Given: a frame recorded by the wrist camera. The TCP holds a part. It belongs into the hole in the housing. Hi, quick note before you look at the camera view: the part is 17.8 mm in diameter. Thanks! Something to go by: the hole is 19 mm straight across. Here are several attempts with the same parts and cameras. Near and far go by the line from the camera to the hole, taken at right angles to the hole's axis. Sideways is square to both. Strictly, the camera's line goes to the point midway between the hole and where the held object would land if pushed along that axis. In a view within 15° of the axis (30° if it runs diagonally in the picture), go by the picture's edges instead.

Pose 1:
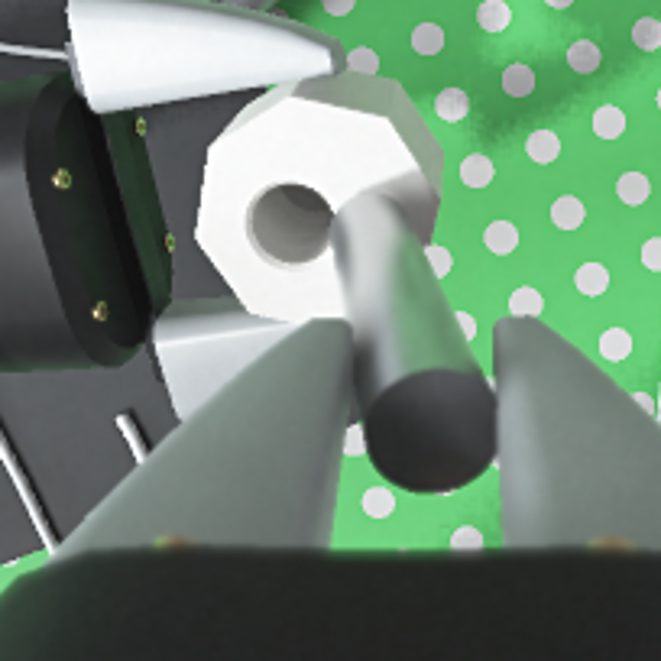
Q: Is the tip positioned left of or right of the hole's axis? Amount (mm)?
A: right, 16.4 mm

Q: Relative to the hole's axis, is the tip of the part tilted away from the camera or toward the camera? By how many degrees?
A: away, 8 deg

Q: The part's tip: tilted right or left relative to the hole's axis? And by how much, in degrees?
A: left, 7 deg
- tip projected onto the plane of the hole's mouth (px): (371, 227)

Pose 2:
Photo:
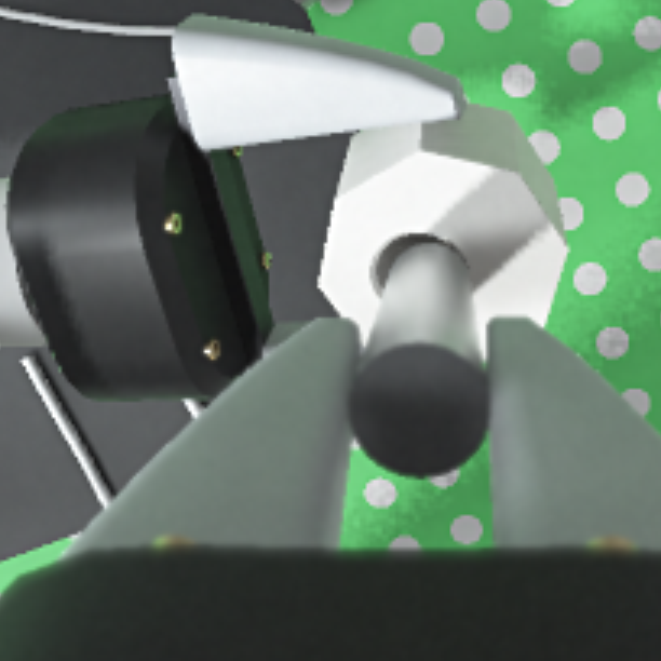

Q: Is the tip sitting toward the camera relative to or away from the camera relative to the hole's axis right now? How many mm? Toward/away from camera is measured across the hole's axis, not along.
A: away, 0.4 mm

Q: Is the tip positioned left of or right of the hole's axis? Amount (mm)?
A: right, 2.4 mm

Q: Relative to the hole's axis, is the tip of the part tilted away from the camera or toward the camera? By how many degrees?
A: away, 20 deg
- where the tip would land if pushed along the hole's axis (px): (429, 276)

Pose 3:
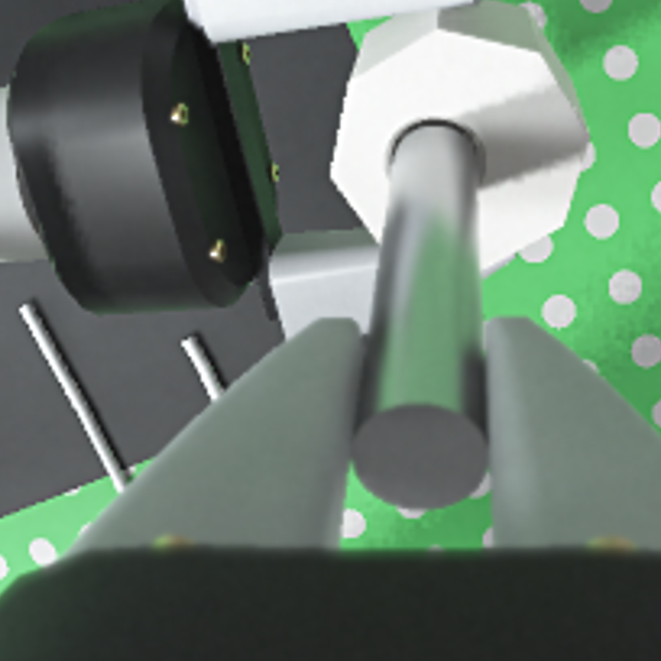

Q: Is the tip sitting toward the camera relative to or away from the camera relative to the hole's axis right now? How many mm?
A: away, 0.4 mm

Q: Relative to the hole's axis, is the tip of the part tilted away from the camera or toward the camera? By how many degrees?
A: 0 deg

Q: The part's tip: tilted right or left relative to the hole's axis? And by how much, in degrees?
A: 0 deg
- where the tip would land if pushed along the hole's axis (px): (435, 164)

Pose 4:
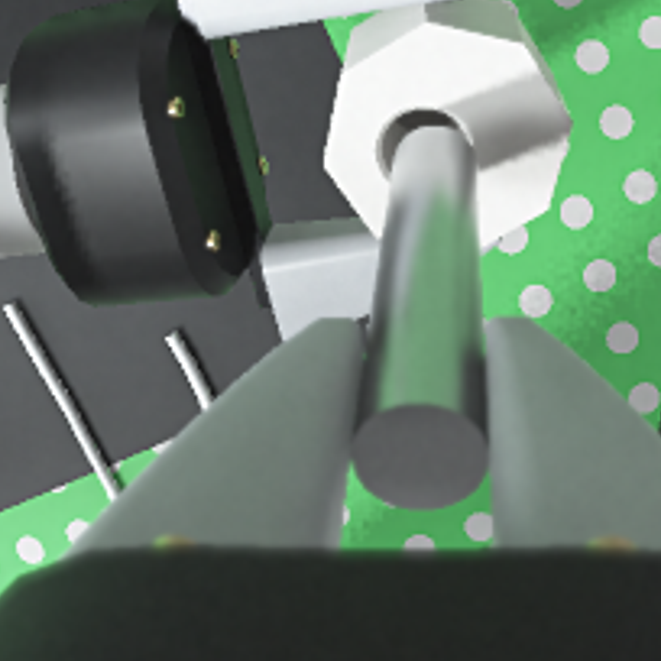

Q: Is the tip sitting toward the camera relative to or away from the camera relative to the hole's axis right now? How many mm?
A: toward, 0.5 mm

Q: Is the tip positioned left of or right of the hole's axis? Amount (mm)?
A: right, 2.2 mm

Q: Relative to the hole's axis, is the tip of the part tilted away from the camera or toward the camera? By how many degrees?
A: 0 deg

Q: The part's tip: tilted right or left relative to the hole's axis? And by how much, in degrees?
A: right, 2 deg
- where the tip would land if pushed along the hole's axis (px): (434, 148)

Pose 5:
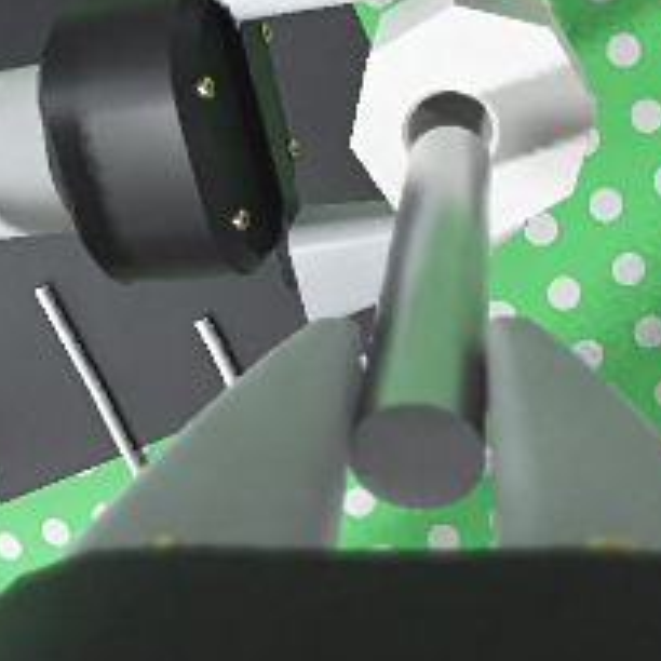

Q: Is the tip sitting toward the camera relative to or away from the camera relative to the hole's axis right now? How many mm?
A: away, 2.3 mm

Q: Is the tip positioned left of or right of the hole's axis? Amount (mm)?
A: right, 0.1 mm

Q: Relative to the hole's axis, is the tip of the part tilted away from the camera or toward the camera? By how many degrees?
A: 0 deg

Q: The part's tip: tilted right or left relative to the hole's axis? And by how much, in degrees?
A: right, 2 deg
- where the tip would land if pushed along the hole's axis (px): (450, 142)

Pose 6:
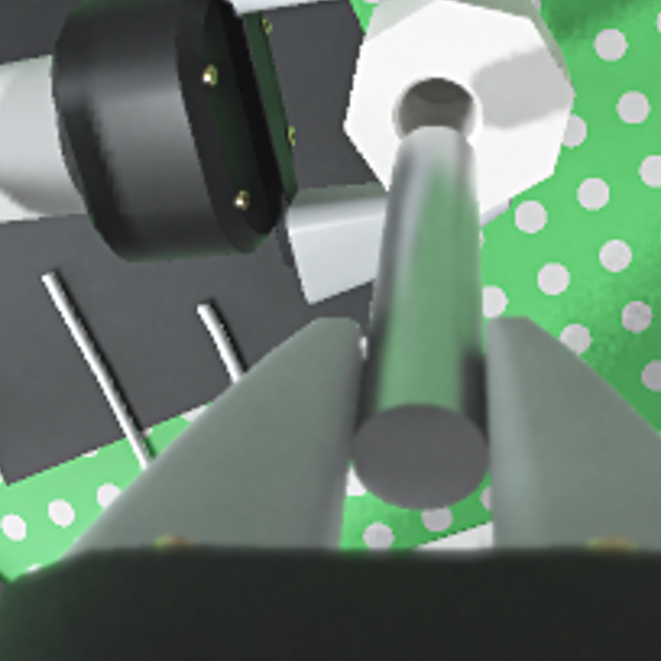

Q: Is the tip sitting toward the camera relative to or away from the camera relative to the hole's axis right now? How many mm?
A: 0.0 mm

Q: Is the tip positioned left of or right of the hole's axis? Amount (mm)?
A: 0.0 mm

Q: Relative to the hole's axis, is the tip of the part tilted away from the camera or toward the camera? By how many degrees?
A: 0 deg

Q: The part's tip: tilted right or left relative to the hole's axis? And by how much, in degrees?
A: 0 deg
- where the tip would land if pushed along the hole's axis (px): (437, 117)

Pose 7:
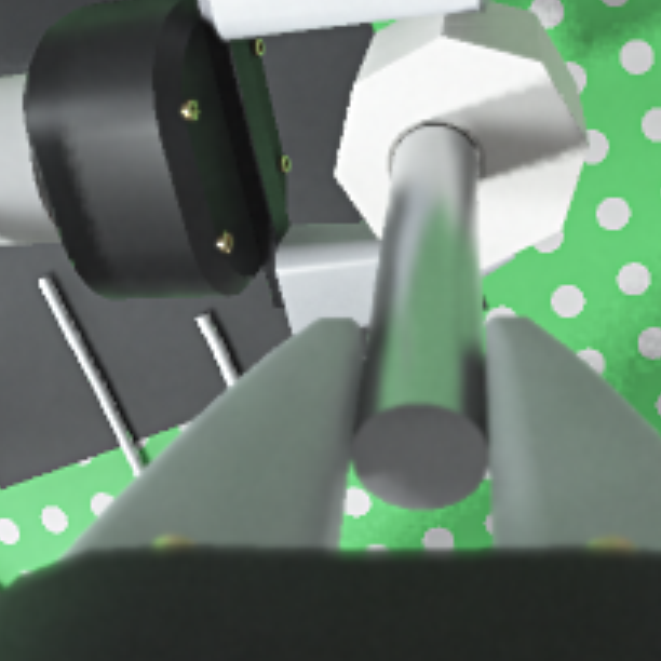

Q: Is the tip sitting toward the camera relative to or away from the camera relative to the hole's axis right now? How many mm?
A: toward, 2.2 mm

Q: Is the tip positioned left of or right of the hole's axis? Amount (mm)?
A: left, 0.3 mm

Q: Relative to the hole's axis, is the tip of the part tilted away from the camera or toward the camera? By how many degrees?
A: away, 2 deg

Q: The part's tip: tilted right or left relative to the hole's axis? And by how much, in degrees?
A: left, 2 deg
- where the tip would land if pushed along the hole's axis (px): (436, 156)

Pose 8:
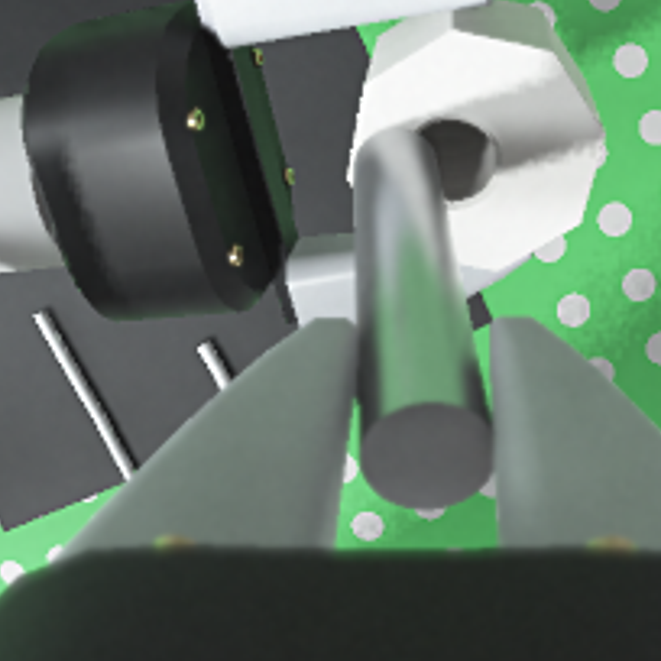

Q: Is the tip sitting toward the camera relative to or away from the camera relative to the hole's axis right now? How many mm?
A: away, 1.4 mm

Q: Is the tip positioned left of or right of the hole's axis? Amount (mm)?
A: left, 11.8 mm

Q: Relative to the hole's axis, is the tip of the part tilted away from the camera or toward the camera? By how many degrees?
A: away, 1 deg

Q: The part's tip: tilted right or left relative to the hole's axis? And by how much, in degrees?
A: left, 6 deg
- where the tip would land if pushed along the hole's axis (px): (395, 165)
